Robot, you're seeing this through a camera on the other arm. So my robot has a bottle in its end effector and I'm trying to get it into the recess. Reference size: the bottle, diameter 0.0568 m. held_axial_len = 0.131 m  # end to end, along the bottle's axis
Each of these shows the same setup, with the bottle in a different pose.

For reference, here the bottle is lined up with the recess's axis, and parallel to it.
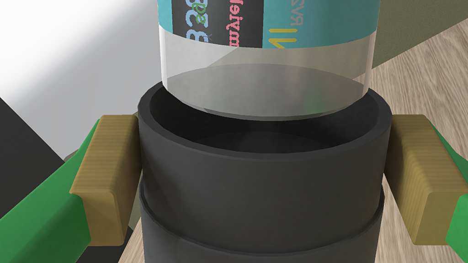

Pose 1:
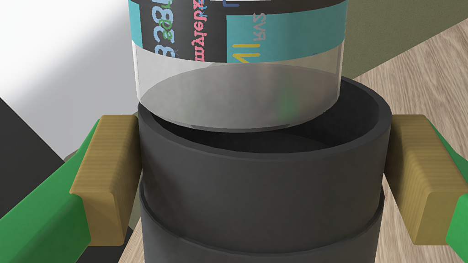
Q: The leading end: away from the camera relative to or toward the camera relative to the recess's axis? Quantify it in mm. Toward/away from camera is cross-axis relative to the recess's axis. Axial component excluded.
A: away, 1.1 mm
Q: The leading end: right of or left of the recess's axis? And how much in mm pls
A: left, 7.4 mm
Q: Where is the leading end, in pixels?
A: (237, 93)
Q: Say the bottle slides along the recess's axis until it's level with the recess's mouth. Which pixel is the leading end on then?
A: (237, 98)
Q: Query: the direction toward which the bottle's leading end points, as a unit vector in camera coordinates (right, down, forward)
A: [0.00, 0.90, 0.43]

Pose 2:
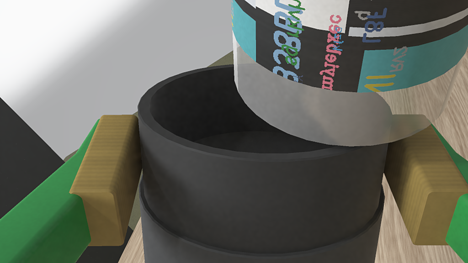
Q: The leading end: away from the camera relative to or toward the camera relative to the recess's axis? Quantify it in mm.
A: toward, 0.6 mm
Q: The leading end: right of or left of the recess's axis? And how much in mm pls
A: right, 20.2 mm
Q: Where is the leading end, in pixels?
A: (338, 76)
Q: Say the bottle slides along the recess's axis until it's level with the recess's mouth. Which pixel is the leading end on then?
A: (335, 106)
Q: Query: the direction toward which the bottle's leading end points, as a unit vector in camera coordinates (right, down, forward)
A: [0.03, 0.72, 0.69]

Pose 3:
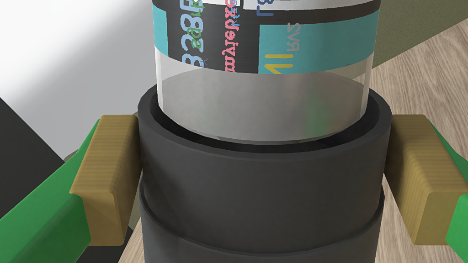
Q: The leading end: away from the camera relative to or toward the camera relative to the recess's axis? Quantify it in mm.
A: toward, 3.3 mm
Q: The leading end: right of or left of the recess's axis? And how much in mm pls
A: left, 0.7 mm
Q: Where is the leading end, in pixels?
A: (261, 102)
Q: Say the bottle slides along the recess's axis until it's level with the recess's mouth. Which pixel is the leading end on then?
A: (261, 105)
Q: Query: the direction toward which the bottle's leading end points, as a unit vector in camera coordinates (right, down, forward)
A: [-0.01, 0.90, 0.43]

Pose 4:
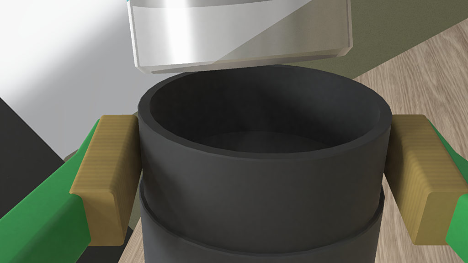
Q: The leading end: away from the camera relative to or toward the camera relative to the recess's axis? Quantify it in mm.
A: toward, 4.9 mm
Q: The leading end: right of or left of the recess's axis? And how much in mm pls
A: left, 5.7 mm
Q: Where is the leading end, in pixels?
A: (243, 63)
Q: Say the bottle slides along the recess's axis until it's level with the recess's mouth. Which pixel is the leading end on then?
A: (243, 106)
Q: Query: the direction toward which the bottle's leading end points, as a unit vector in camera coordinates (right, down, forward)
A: [0.09, 0.98, 0.16]

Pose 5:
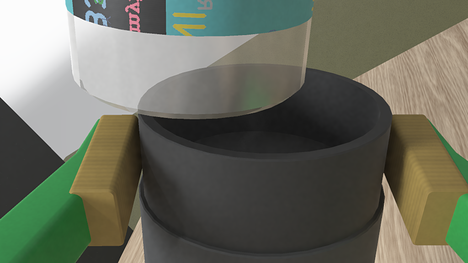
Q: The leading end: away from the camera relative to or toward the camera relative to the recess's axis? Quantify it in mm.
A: toward, 12.4 mm
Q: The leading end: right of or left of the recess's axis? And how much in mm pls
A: left, 19.4 mm
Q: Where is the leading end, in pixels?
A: (191, 75)
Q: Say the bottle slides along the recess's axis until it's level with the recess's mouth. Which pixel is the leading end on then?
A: (192, 117)
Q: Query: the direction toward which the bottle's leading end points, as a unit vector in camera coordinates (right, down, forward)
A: [-0.05, 0.90, 0.44]

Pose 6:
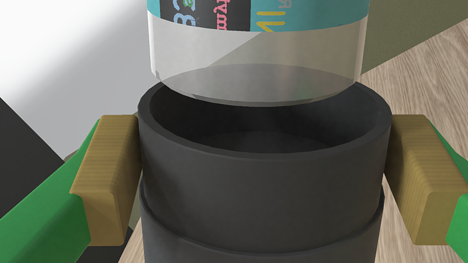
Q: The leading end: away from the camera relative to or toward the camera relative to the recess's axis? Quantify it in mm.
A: toward, 0.3 mm
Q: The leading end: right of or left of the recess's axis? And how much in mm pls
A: left, 2.7 mm
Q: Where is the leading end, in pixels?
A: (254, 70)
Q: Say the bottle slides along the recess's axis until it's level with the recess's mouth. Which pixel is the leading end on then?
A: (254, 100)
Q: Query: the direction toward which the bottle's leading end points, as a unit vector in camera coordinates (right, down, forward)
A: [-0.01, 0.90, 0.43]
